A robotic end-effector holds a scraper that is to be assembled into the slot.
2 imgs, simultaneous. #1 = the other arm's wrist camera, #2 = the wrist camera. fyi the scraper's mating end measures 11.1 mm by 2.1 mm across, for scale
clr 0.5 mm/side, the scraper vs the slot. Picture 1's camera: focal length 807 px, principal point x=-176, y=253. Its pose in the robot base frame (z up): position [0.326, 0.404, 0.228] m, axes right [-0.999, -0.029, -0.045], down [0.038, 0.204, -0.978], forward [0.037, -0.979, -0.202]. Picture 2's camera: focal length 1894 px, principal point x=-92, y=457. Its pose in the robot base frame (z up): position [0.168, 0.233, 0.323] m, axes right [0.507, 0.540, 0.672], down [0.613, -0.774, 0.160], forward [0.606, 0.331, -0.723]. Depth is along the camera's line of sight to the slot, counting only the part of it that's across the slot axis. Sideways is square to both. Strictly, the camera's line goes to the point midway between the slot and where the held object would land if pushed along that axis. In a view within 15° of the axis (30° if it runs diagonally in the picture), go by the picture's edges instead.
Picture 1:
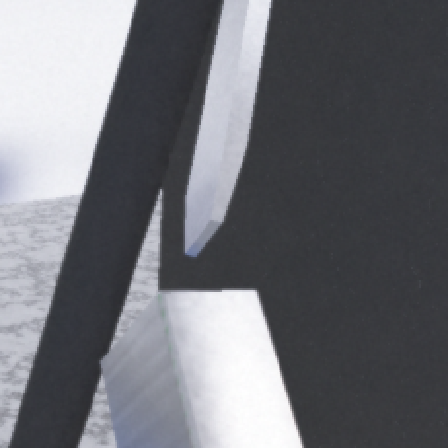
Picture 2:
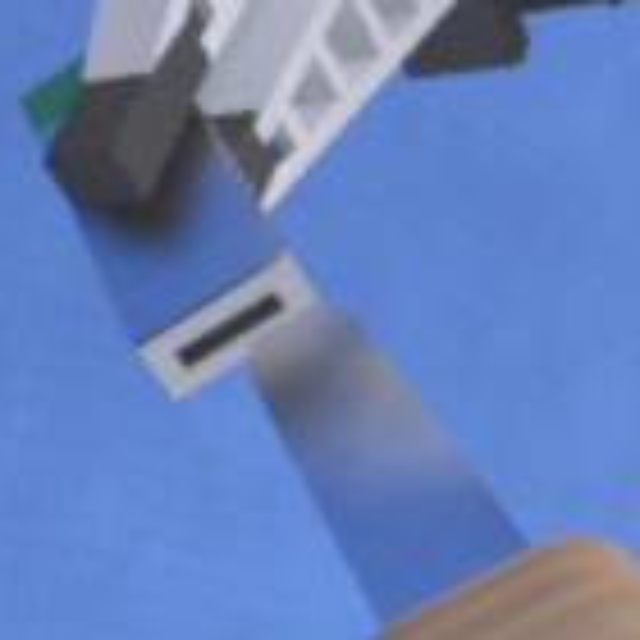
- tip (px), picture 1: x=202, y=239
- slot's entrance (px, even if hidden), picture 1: x=171, y=327
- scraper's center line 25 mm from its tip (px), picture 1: x=236, y=50
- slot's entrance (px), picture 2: x=229, y=330
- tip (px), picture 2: x=286, y=325
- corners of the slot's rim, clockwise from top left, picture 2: x=172, y=352, x=274, y=289, x=287, y=308, x=185, y=371
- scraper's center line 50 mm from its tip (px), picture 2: x=411, y=518
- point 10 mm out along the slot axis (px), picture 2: x=260, y=388
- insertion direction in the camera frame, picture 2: [-0.17, -0.62, 0.77]
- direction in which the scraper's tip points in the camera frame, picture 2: [0.00, -0.35, 0.94]
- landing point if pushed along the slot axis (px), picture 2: x=263, y=285
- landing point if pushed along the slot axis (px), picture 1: x=220, y=304
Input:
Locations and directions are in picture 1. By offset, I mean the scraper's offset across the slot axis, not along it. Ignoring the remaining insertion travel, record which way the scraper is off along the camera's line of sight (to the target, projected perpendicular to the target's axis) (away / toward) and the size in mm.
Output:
Toward, 3.6 mm
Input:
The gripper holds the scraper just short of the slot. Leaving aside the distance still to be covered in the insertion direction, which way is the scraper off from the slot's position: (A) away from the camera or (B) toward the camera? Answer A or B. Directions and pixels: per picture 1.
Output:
B
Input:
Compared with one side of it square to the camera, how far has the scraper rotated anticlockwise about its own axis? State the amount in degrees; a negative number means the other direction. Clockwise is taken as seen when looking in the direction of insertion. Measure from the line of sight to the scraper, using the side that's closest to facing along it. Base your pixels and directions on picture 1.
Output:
14.4
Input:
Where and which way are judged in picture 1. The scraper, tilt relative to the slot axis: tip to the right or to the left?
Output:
left
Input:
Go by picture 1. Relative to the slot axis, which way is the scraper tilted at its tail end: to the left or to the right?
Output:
right
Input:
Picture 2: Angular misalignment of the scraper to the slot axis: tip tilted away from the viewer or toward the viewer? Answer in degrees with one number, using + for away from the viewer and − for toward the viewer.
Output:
21.0
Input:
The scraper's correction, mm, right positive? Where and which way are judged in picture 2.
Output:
-5.1 mm
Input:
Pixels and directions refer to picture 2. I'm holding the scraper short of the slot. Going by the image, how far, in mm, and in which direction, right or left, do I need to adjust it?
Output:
5.1 mm, left
